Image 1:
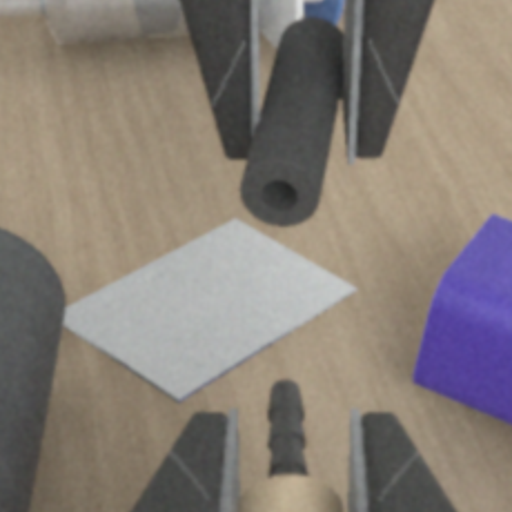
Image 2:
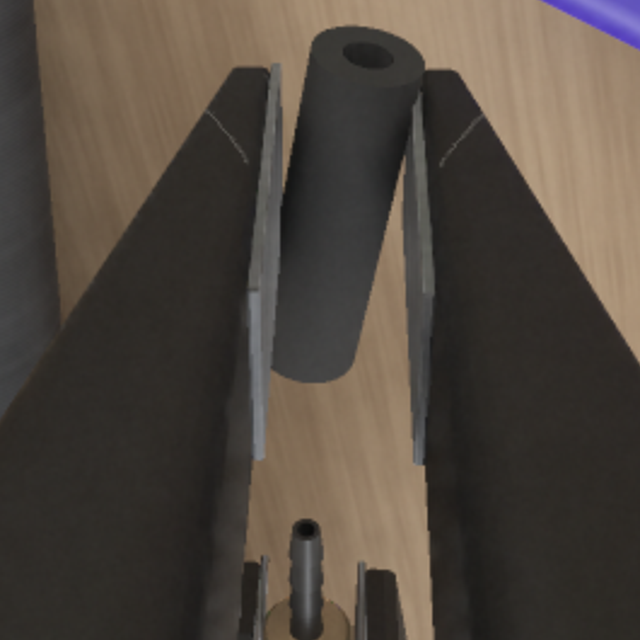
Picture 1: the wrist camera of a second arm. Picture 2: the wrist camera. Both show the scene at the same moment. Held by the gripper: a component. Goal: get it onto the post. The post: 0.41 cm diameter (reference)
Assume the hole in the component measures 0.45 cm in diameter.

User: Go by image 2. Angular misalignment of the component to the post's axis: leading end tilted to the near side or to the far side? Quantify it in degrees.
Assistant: Far side, 1°
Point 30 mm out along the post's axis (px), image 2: (306, 325)
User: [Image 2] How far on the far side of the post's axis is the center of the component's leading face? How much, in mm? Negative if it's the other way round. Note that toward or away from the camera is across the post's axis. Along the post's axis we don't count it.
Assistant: -4.0
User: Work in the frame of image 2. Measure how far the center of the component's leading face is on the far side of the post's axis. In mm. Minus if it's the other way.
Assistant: -4.0
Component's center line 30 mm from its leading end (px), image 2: (359, 97)
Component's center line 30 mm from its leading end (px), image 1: (309, 66)
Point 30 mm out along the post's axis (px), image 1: (279, 223)
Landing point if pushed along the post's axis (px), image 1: (285, 362)
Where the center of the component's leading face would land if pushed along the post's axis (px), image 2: (305, 557)
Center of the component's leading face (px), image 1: (279, 195)
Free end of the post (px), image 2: (306, 529)
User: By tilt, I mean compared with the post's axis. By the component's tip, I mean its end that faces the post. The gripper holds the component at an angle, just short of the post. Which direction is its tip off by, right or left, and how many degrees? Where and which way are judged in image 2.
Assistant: Left, 9 degrees
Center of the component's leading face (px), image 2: (304, 349)
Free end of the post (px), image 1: (285, 389)
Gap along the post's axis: 30.3 mm
